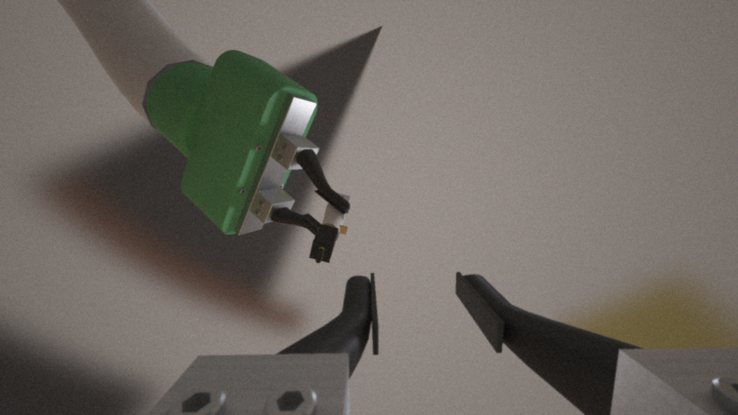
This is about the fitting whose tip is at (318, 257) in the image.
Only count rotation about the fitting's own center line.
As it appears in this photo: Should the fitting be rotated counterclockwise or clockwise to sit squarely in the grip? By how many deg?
clockwise, 13.2°
